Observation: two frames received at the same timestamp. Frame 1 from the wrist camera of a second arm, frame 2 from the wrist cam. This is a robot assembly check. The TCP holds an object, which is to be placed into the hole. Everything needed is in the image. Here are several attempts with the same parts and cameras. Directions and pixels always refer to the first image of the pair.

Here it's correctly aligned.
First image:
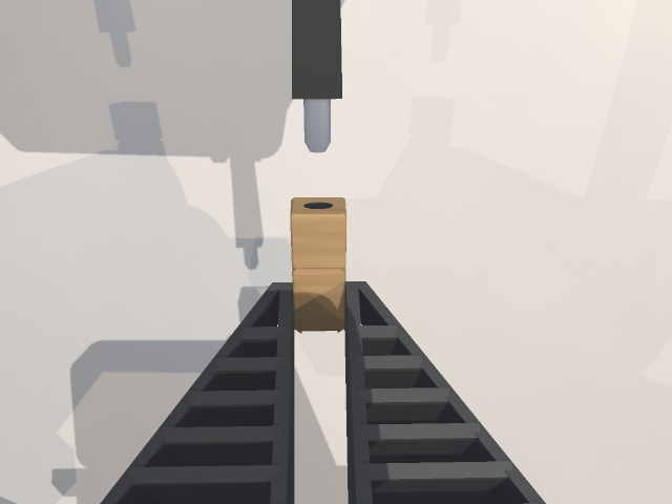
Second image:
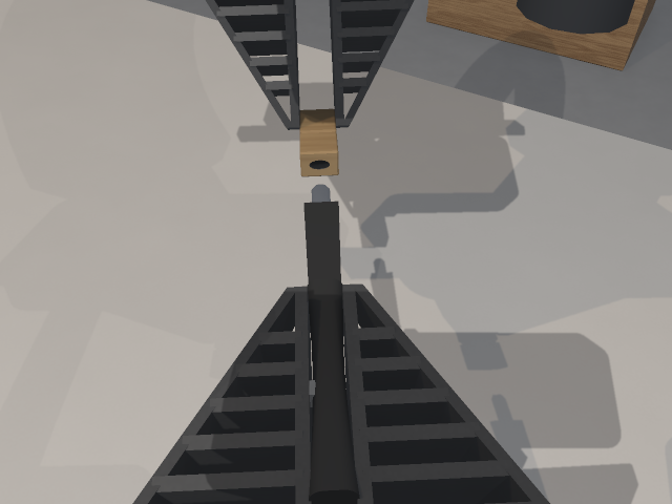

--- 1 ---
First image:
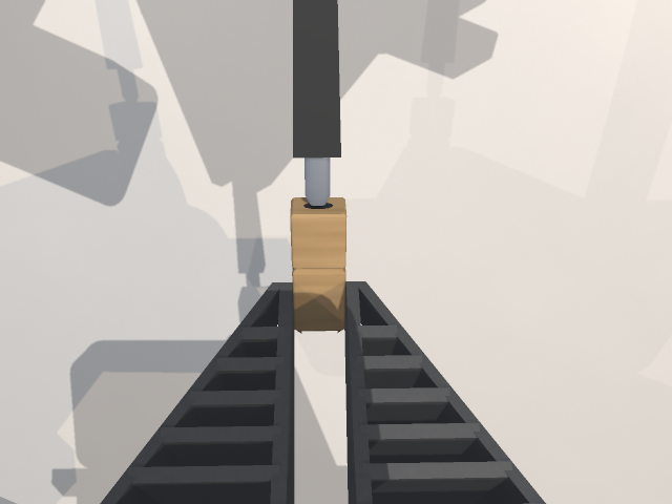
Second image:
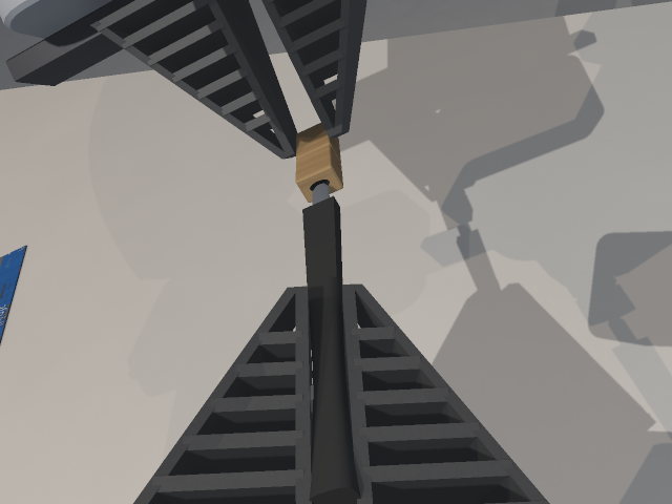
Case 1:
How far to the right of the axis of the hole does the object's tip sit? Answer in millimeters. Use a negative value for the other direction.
0

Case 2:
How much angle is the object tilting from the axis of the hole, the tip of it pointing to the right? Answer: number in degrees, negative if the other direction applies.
0

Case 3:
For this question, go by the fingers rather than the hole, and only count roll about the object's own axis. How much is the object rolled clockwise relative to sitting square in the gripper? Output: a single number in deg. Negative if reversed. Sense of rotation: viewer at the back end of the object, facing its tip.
-25

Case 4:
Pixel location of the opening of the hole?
[318, 205]

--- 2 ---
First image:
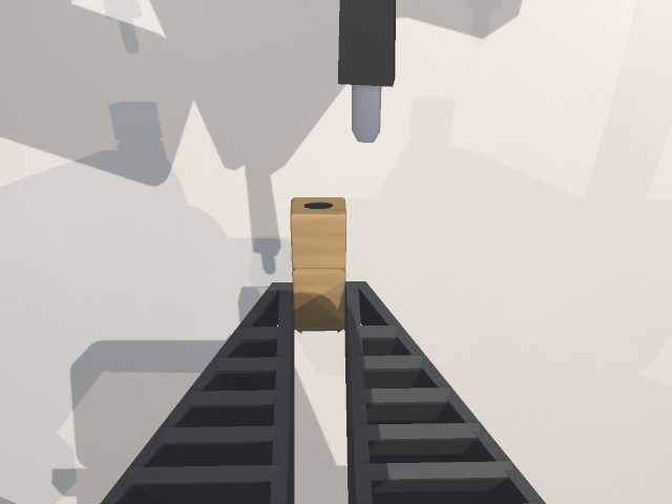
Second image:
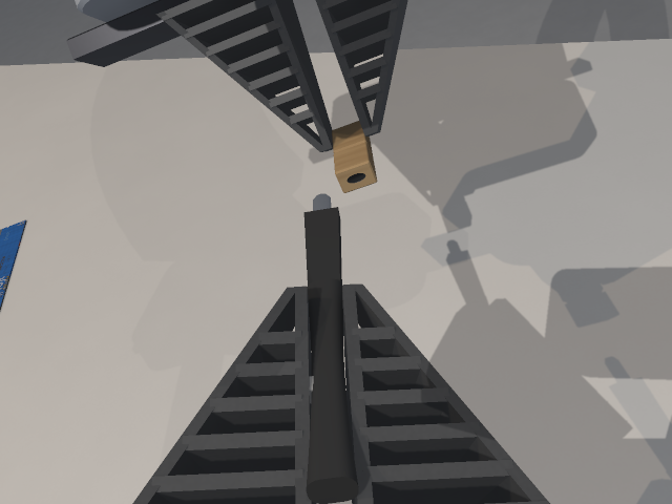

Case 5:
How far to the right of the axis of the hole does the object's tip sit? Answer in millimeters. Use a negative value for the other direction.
+7

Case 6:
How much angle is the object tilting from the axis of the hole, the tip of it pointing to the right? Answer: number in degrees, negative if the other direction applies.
+1

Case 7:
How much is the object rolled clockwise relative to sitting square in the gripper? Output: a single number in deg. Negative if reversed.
-8

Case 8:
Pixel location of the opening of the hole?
[318, 205]

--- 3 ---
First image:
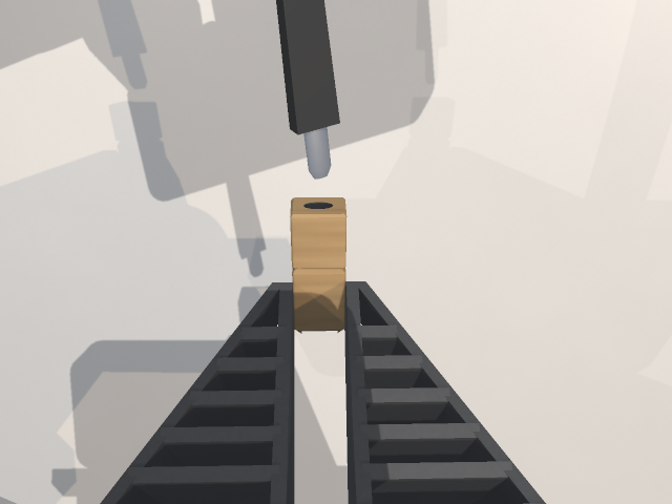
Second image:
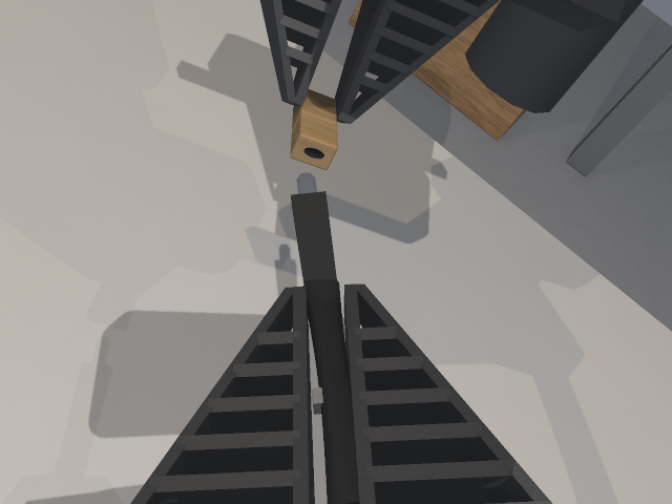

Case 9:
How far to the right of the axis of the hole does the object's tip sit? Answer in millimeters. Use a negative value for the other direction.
0

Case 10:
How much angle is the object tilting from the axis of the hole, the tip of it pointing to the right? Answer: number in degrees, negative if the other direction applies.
+6

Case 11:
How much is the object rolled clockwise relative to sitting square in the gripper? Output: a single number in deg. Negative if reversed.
-1

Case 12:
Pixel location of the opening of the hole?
[318, 205]

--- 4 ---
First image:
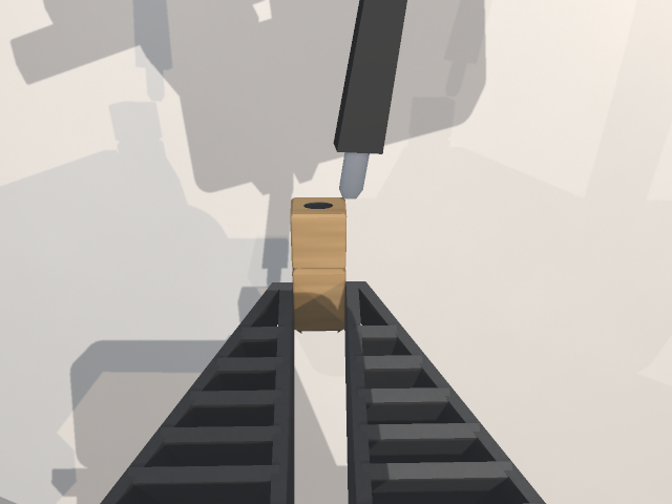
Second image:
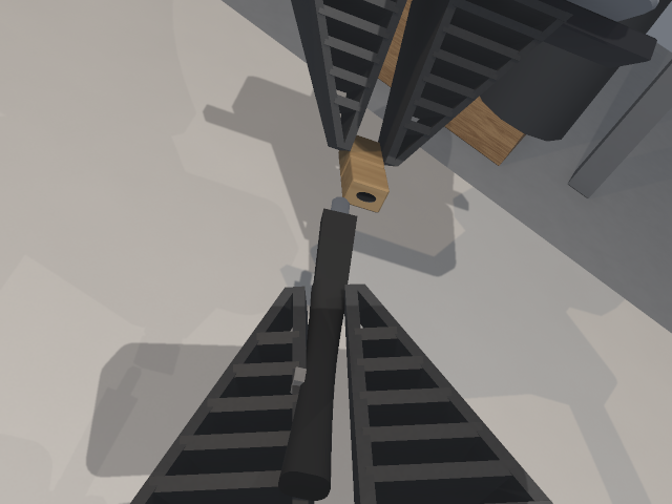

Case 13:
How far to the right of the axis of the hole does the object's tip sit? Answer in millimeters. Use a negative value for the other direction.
+5

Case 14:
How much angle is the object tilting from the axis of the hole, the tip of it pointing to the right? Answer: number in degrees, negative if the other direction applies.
-8

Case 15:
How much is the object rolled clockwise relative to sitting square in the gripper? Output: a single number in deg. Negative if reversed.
+14

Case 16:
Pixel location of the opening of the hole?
[318, 205]

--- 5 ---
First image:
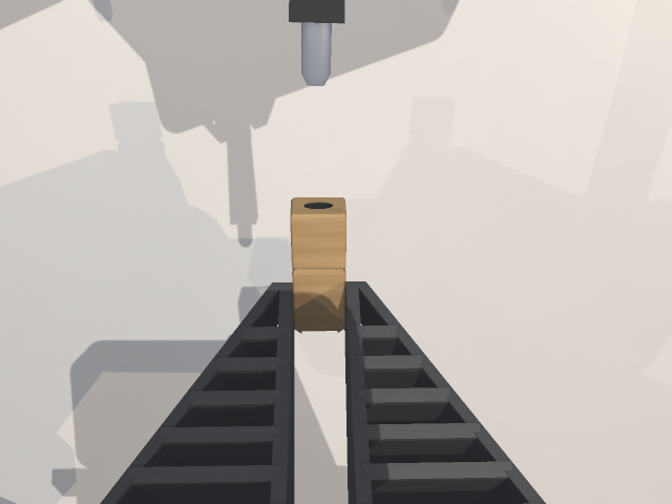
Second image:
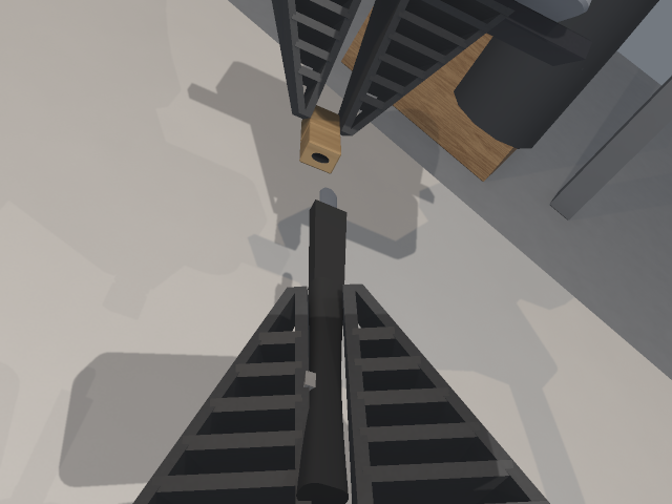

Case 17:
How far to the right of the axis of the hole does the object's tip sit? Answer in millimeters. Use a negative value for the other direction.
0

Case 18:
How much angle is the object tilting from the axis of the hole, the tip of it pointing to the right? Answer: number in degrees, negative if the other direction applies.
-1

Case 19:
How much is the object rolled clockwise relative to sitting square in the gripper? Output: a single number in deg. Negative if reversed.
+27

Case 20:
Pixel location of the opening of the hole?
[318, 205]
